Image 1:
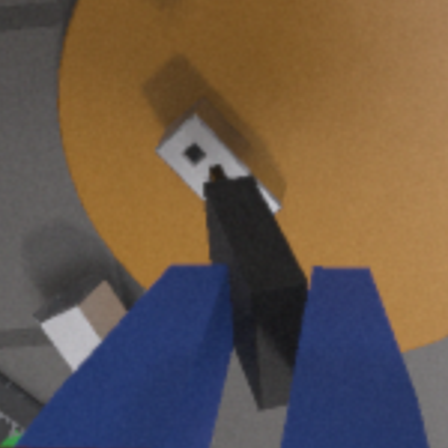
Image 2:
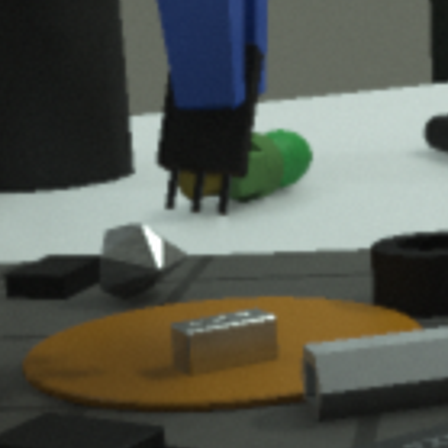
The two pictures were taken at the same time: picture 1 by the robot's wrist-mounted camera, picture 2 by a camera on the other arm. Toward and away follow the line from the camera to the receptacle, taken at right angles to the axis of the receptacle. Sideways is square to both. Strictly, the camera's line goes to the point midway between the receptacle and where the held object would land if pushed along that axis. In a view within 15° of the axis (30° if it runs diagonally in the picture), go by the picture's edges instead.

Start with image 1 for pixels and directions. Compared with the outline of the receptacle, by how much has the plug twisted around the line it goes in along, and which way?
Clockwise, 39°.
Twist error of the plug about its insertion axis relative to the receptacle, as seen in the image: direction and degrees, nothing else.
clockwise 39°
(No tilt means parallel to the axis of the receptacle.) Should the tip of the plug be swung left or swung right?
It should be swung right.
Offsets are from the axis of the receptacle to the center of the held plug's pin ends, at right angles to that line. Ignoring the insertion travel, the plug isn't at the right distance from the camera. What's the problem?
It's too close to the camera.
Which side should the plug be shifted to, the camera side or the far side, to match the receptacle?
The far side, 5.5 mm.
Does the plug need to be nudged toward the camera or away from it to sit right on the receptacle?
Away from it
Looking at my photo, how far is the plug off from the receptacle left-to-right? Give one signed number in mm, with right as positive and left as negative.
+1.1 mm
